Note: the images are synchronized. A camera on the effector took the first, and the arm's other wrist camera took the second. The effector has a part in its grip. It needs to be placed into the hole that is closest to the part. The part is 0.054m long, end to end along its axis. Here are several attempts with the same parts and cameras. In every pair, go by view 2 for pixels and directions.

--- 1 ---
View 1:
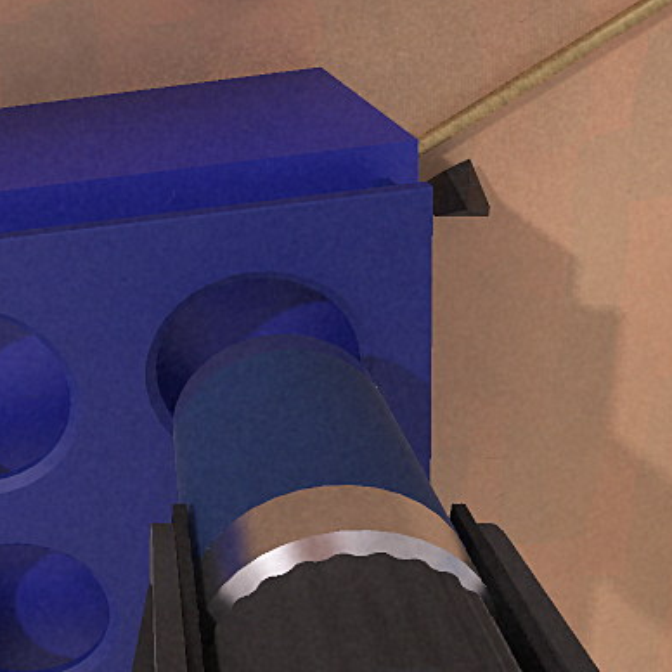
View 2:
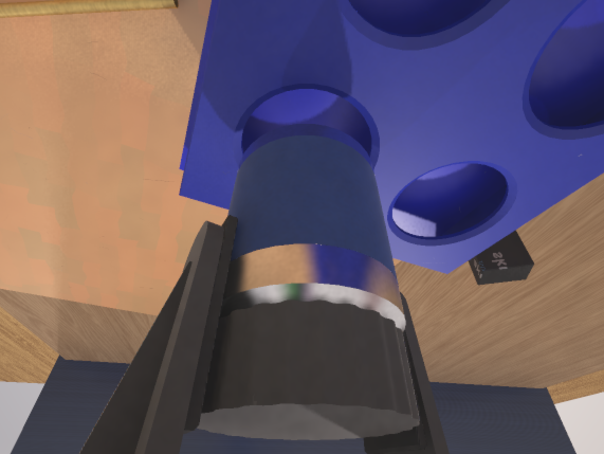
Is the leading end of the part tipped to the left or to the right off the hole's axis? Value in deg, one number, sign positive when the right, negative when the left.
0.0
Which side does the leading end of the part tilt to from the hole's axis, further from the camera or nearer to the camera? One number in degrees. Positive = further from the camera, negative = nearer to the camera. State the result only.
0.0
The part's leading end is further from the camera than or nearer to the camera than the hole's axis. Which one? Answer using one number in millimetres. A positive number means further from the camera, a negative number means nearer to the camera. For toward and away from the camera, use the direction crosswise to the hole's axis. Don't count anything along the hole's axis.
-1.0
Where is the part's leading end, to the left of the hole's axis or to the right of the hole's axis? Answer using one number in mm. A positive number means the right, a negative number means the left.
-0.2
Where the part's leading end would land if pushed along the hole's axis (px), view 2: x=306, y=152
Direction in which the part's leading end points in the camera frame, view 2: [0.00, -0.77, 0.64]

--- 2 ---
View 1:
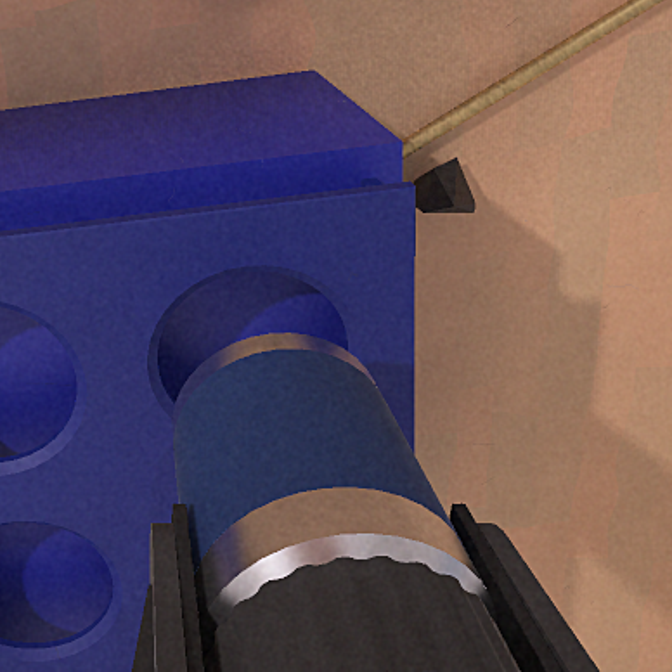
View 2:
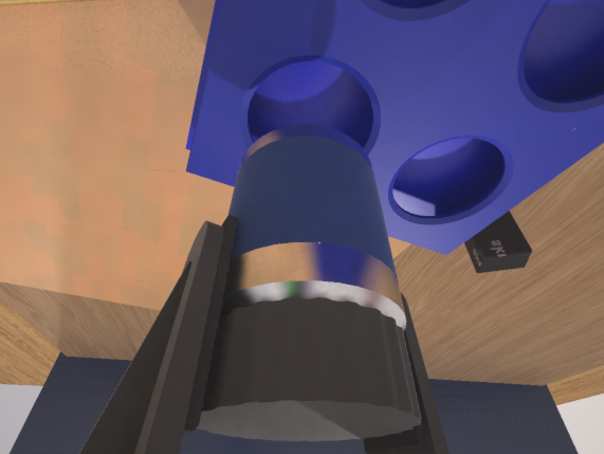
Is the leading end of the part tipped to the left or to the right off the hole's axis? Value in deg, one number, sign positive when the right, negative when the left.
-0.1
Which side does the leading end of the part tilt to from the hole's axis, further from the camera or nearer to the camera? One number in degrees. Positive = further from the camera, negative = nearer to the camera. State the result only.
0.4
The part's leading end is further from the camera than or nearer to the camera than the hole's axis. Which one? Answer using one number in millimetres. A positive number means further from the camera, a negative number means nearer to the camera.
2.4
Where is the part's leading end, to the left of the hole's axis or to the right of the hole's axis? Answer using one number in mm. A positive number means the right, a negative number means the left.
-1.3
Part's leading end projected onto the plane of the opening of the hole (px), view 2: x=305, y=136
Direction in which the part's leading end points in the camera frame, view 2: [0.00, -0.76, 0.65]
